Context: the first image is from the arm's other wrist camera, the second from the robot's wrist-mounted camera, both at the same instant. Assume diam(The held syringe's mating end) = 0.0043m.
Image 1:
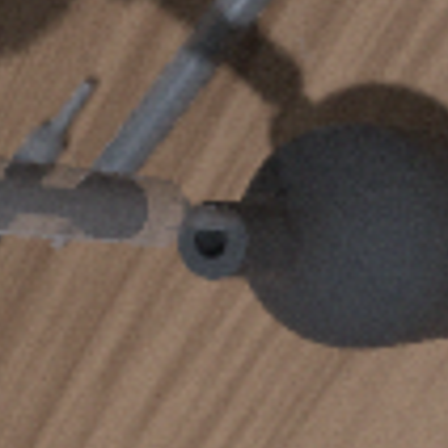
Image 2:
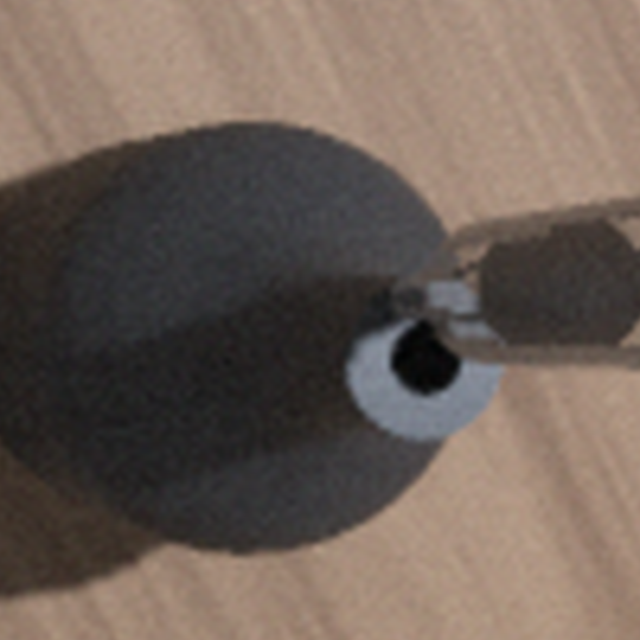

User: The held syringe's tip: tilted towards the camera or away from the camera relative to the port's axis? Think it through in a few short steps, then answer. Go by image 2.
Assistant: If it were straight, the held syringe would be seen about 21° from end-on
It's seen about 17° from end-on
Its back end leans 21 - 17 = 4° towards the camera, so its tip points away from the camera
Answer: Away

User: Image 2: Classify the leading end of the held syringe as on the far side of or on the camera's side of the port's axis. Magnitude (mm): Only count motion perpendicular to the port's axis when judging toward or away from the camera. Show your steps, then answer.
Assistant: Image 2: tip at (412, 297), port at (427, 357)
Image 1: tip at (229, 219), port at (210, 240)
Let g be the gap along the axis, d the offset away from image 2's camera, and s the offset downward in image 2
s ≈ -4.5 mm
In image 2 it looks -1.7 mm out along the axis: 0.36 g + 0.93 d + 0.04 s = -1.7
In image 1 it looks -2.9 mm out along the axis: 0.55 g - 0.28 d + 0.79 s = -2.9
Solving: g = 0.3 mm, d = -1.8 mm
Answer: 1.8 mm to the camera's side

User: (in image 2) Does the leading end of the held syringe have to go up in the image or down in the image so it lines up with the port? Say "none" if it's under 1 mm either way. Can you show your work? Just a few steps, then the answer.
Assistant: Tip at (412, 297), port at (427, 357)
Gap along the axis ≈ 0.3 mm
Pushed straight in, it lands at (411, 297)
Its miss has a component of 59.0 px up in the image
Scale that way ≈ 12.97 px/mm
Offset = 59.0 / 12.97 = 4.5 mm
Answer: Down
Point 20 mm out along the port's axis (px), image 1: (133, 243)
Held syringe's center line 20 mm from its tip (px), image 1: (153, 211)
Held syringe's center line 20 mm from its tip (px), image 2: (502, 291)
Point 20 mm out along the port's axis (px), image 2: (534, 370)
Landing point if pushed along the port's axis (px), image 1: (230, 219)
